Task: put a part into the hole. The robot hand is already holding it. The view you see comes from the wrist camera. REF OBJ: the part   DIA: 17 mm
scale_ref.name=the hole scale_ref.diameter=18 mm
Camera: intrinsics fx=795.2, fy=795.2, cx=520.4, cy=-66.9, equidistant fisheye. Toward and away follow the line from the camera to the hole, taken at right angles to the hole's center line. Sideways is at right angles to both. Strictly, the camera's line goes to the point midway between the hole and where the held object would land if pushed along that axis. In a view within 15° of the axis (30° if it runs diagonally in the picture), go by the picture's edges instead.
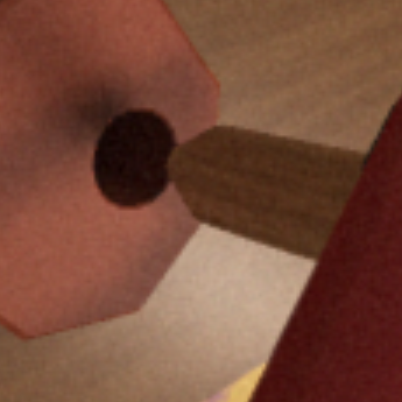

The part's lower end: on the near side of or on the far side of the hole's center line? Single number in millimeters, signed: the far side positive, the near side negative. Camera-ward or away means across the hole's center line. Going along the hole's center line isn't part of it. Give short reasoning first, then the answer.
Leading end at (184, 165), hole at (136, 159)
Gap along the axis ≈ 8.9 mm
Pushed straight in, it lands at (154, 151)
Its miss has a component of 13.0 px to the far side
Scale that way ≈ 4.3 px/mm
Offset = 13.0 / 4.3 = 3.0 mm
Answer: 3.0
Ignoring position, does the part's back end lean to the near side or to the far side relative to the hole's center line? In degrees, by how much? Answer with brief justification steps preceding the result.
If it were straight, the part would be seen about 42° from end-on
It's seen about 39° from end-on
Its back end leans 42 - 39 = 3° to the near side, so its leading end points to the far side
Answer: 3° to the near side
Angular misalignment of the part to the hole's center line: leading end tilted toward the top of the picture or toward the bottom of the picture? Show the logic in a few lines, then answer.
Leading end at (184, 165)
30 mm back along its center line: (307, 199)
If it were straight, that would be at (310, 219)
The difference has a component of 16.9 px toward the top of the picture
At about 6.61 px/mm, that's 16.9 / 6.61 = 2.6 mm
Its back end leans asin(2.6 / 30) = 5° that way, so its leading end points toward the bottom of the picture
Answer: Down
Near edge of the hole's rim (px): (100, 141)
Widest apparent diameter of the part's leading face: 43 px
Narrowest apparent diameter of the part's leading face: 34 px
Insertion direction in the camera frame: [-0.88, -0.09, 0.47]
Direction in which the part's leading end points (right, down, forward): [-0.87, 0.02, 0.48]
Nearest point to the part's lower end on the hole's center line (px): (166, 174)
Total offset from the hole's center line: 4.1 mm
